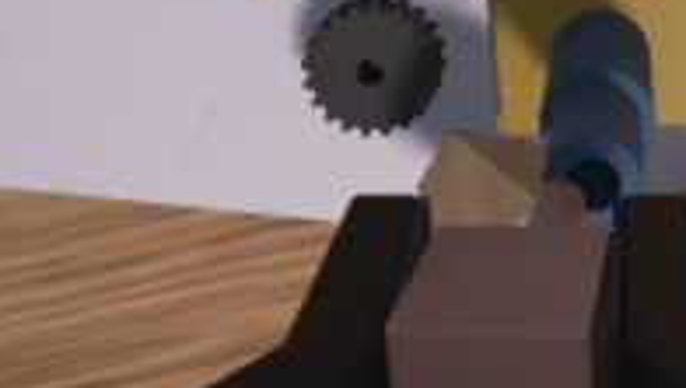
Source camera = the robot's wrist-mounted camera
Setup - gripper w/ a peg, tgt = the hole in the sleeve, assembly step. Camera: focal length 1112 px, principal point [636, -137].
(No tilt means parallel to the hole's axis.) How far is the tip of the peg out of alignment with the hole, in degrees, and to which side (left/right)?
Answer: 5 degrees, right
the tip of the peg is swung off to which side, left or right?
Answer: right
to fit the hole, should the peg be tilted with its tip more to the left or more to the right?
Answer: left
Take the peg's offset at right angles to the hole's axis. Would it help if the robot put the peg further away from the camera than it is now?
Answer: No
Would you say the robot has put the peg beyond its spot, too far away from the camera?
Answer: Yes
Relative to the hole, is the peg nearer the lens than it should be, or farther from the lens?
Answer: Farther
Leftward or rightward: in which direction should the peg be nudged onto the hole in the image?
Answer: Rightward
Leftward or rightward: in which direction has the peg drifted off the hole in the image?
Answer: Leftward
